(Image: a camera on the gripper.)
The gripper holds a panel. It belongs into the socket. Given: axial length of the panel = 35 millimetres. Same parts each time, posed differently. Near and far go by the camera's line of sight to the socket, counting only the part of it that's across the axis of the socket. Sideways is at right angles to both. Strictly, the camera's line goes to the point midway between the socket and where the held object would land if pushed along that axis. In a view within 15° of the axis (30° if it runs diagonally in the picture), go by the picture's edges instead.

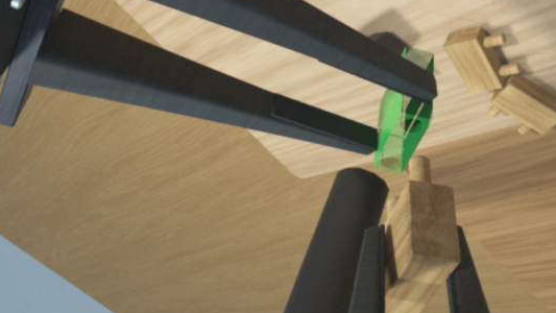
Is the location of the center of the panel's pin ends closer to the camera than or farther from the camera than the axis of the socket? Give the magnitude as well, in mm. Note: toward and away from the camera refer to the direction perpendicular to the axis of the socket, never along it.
1.0 mm farther
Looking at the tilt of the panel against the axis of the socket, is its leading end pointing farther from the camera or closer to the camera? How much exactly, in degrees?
2 deg farther
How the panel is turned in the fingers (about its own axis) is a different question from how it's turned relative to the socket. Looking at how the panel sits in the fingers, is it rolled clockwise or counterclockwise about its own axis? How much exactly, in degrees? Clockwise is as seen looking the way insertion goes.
18 deg clockwise
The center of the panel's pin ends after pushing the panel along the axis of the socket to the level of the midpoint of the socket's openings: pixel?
(409, 147)
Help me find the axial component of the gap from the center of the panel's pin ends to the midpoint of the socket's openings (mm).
12.9

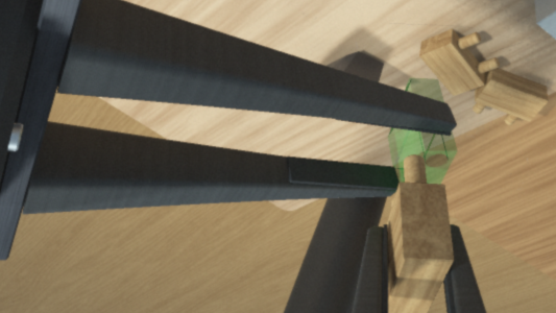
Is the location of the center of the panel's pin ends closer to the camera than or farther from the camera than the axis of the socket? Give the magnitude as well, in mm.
3.6 mm closer
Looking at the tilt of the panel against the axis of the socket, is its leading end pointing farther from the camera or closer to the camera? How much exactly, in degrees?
2 deg farther
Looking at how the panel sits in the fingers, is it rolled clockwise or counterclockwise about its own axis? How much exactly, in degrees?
10 deg clockwise
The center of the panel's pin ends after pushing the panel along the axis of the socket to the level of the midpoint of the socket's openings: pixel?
(407, 179)
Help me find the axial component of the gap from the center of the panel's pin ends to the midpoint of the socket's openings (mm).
0.5

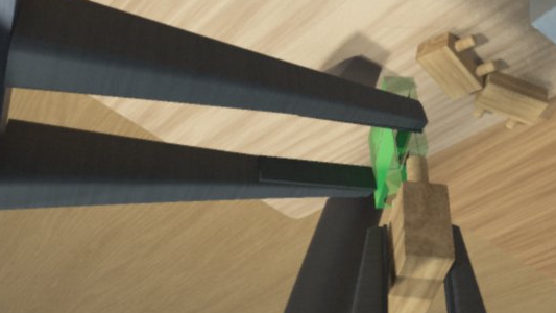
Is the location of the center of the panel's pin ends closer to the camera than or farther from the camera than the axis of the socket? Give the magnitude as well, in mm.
0.7 mm farther
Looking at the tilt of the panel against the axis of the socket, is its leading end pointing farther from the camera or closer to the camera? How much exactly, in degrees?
2 deg farther
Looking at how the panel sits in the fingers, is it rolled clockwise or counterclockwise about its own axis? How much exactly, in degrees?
12 deg clockwise
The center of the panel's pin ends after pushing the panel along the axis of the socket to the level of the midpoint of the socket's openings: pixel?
(408, 180)
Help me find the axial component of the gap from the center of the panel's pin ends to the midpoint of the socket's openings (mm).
0.5

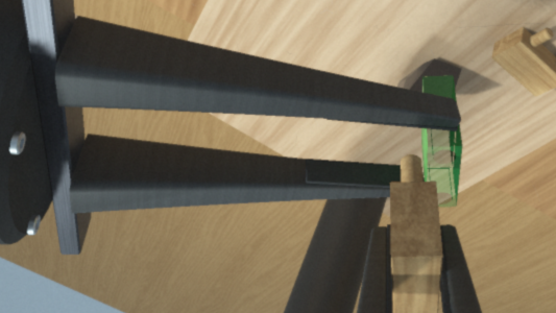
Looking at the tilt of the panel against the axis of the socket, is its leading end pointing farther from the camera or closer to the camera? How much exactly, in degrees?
0 deg
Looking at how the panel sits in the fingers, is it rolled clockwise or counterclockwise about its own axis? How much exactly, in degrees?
0 deg
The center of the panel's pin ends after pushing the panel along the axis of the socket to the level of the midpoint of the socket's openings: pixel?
(410, 179)
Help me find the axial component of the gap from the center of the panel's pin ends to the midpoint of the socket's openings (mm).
0.7

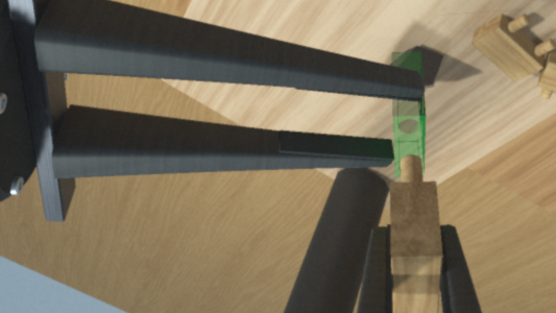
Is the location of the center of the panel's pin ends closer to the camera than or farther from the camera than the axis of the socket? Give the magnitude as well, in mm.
0.0 mm
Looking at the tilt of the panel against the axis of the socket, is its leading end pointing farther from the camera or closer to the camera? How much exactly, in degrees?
0 deg
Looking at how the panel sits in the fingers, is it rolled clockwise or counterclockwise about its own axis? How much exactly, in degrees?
0 deg
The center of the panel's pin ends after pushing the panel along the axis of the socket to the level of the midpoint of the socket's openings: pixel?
(409, 148)
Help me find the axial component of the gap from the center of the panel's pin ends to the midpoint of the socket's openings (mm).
12.9

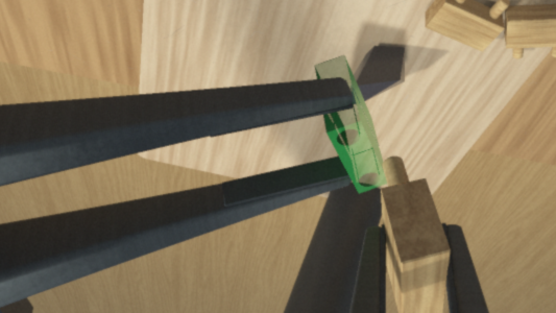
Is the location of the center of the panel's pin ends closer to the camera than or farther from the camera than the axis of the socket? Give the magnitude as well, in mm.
11.1 mm farther
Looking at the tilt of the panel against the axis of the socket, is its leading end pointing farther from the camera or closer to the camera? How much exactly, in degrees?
2 deg closer
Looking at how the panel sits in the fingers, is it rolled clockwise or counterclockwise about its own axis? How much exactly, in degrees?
0 deg
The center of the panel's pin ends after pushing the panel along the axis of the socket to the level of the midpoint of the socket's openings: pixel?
(390, 173)
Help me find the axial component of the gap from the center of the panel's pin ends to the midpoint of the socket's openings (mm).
3.4

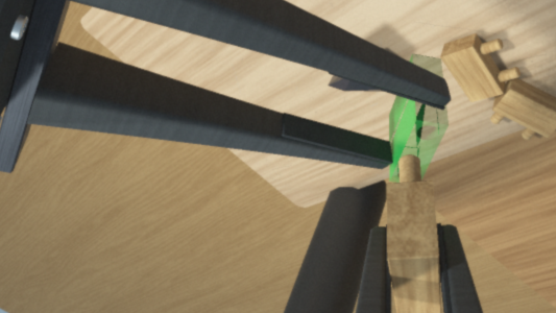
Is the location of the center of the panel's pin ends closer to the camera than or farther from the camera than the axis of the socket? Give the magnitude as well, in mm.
3.1 mm farther
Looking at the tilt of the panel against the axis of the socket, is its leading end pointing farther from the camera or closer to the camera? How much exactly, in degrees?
0 deg
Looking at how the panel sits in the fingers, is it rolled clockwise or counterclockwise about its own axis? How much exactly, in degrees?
3 deg counterclockwise
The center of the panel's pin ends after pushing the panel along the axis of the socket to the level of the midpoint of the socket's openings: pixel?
(410, 160)
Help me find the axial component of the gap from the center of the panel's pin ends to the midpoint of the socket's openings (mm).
7.8

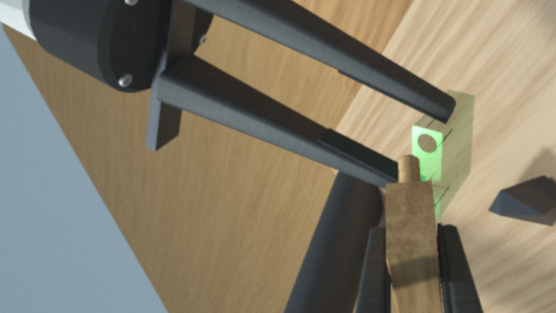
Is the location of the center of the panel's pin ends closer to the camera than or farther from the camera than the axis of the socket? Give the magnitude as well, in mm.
1.4 mm closer
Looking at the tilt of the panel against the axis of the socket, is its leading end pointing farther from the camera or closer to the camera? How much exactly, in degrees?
5 deg closer
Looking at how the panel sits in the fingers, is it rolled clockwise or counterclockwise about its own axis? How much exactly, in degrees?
4 deg counterclockwise
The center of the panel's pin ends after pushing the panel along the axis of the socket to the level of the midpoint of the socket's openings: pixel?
(423, 166)
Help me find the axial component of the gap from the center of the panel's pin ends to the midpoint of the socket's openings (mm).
9.0
